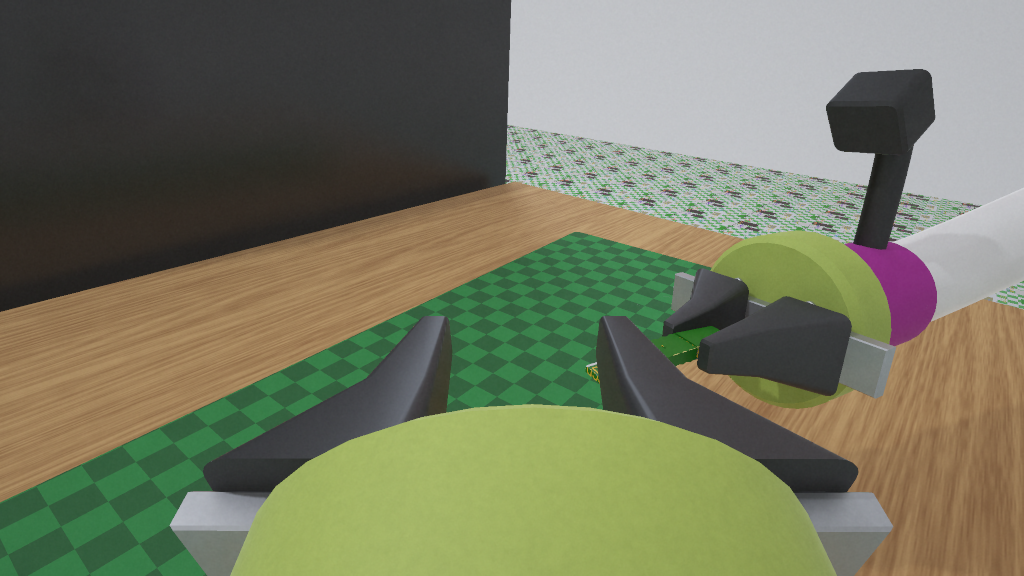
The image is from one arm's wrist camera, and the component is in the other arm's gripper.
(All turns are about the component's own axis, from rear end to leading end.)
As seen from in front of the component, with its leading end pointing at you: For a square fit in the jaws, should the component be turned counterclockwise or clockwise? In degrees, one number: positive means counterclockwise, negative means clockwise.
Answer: 5
